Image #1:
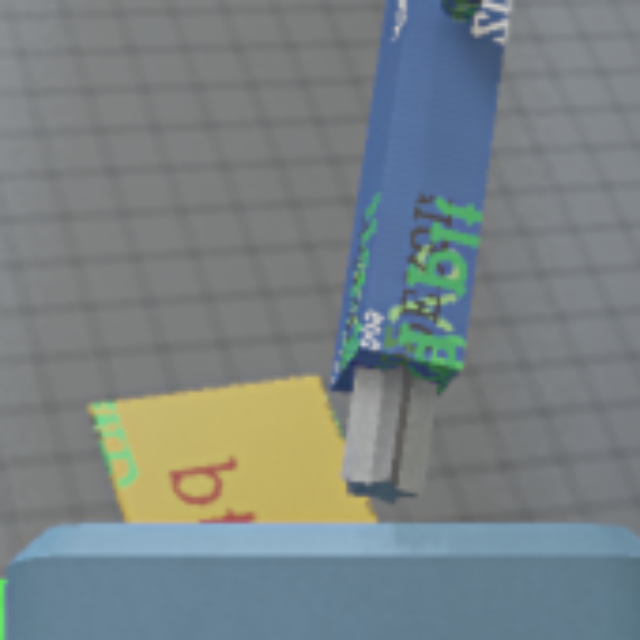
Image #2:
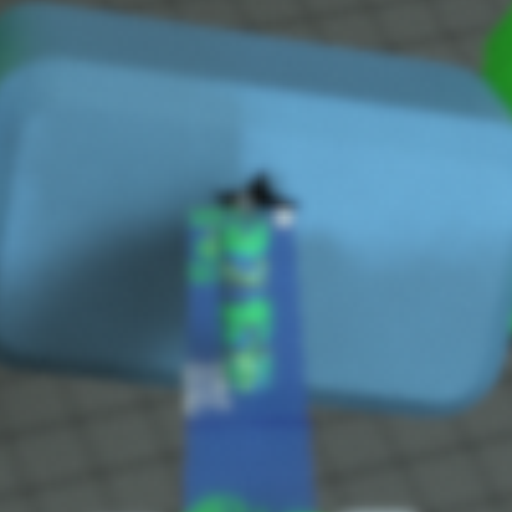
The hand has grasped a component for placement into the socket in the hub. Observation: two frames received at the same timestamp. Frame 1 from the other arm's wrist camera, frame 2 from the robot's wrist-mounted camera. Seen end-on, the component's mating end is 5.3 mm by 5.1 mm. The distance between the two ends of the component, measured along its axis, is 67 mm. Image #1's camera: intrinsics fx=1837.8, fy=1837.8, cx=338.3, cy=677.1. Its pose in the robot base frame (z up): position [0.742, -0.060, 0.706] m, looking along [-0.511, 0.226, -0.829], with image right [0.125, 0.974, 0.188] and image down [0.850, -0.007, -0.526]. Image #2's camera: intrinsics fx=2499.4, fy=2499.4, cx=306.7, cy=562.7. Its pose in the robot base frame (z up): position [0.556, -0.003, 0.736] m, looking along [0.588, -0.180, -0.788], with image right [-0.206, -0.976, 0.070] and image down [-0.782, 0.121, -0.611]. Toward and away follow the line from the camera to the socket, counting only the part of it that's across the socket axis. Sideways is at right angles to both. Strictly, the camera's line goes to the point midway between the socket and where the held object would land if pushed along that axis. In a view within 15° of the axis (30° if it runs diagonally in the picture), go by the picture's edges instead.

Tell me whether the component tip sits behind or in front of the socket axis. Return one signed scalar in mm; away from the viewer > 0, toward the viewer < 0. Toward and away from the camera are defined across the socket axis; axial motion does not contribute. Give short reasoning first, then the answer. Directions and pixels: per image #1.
Image #1: tip at (378, 491), socket at (355, 544)
Image #2: tip at (242, 225), socket at (254, 211)
Let g be the gap along the axis, d the offset away from image #1's camera, and s the offset to the right in image #1
s ≈ 1.4 mm
In image #1 it looks 3.3 mm out along the axis: 0.98 g - 0.21 d = 3.3
In image #2 it looks 0.5 mm out along the axis: 0.38 g + 0.75 d - 0.54 s = 0.5
Solving: g = 3.4 mm, d = 0.0 mm
Final answer: 0.0

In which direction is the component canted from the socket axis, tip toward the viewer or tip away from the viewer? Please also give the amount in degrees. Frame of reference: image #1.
Toward, 4 degrees

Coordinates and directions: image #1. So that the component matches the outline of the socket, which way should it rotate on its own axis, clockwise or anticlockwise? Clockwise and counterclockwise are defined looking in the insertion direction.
Clockwise

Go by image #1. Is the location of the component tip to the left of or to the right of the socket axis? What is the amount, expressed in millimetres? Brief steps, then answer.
Tip at (378, 491), socket at (355, 544)
Gap along the axis ≈ 3.3 mm
Pushed straight in, it lands at (378, 543)
Its miss has a component of 23.3 px to the right
Scale that way ≈ 16.08 px/mm
Offset = 23.3 / 16.08 = 1.4 mm
Final answer: Right, 1.4 mm
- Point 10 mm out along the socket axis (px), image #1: (355, 388)
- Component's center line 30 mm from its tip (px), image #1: (438, 57)
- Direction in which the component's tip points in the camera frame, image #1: [-0.14, 0.97, -0.20]
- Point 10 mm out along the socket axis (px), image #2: (279, 265)
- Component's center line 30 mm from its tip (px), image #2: (247, 431)
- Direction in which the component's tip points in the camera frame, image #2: [-0.03, -0.51, 0.86]
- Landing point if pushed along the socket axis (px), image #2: (234, 208)
